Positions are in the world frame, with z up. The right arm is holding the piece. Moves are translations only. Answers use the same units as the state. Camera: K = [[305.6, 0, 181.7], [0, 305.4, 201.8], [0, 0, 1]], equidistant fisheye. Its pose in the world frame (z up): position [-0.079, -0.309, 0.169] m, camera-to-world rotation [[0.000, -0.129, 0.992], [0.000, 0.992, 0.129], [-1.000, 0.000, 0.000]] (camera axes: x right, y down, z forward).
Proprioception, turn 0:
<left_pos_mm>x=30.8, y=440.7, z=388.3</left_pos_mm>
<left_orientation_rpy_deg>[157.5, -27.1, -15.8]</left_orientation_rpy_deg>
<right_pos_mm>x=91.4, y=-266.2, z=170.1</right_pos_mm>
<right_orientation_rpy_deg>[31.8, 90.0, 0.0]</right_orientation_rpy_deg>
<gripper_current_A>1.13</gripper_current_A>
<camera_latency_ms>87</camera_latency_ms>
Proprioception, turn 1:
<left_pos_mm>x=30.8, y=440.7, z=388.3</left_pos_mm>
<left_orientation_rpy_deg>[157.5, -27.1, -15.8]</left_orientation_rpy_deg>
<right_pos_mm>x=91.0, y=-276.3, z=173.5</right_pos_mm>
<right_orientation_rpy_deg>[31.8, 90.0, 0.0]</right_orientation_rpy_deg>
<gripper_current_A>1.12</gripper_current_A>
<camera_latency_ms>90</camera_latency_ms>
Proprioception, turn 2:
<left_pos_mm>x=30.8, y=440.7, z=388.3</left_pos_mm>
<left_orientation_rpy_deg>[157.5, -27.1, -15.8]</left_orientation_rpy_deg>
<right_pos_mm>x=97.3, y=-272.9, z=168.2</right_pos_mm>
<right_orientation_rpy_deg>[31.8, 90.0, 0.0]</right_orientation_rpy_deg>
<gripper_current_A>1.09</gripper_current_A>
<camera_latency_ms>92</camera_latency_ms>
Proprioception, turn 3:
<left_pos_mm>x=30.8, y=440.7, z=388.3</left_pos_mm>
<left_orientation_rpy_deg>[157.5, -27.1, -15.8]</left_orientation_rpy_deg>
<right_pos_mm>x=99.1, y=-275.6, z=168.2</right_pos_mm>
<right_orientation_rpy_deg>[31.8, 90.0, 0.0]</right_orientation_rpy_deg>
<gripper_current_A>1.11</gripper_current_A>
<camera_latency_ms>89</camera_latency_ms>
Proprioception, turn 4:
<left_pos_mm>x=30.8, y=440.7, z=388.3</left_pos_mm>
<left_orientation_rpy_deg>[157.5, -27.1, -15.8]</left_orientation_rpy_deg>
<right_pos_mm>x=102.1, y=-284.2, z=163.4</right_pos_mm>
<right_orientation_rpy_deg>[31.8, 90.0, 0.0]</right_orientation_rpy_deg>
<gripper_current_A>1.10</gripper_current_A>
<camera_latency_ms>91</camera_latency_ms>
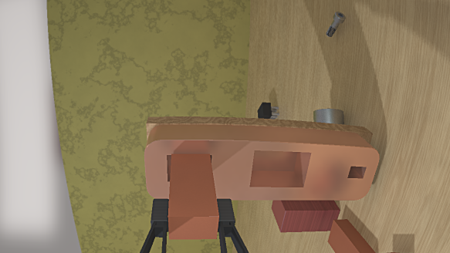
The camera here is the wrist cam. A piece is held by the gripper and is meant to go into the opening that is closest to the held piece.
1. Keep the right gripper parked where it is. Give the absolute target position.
x=102.1, y=-284.2, z=163.4
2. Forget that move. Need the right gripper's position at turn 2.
x=97.3, y=-272.9, z=168.2
